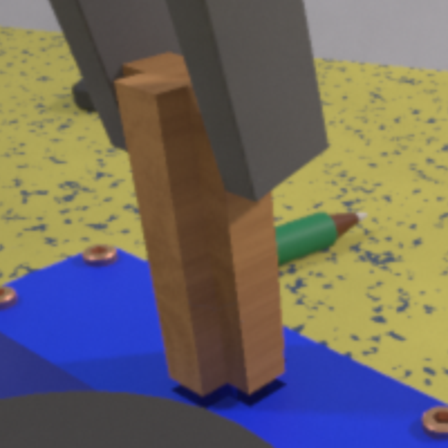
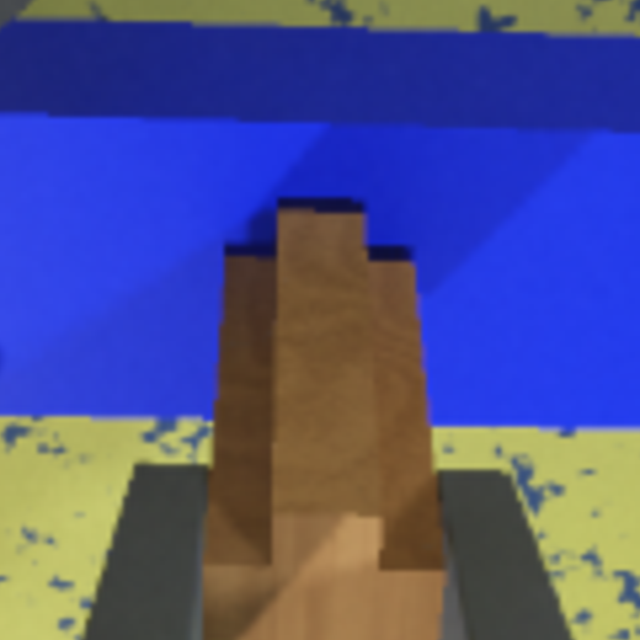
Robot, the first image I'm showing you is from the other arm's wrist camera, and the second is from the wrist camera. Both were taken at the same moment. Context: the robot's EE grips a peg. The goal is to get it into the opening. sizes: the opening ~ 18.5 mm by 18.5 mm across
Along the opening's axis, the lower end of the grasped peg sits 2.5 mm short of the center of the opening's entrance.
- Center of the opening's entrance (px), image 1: [230, 374]
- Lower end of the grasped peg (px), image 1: [228, 362]
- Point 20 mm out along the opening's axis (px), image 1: [215, 266]
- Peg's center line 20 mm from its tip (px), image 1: [214, 251]
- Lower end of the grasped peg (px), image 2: [318, 295]
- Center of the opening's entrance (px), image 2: [317, 282]
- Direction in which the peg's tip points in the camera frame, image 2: [-0.01, -0.60, 0.80]
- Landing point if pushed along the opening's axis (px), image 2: [317, 282]
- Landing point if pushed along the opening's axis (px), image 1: [230, 374]
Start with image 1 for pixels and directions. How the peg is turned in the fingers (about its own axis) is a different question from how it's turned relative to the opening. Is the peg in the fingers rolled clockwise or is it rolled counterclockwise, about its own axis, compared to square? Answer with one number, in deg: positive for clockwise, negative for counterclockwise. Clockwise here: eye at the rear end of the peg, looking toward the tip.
0
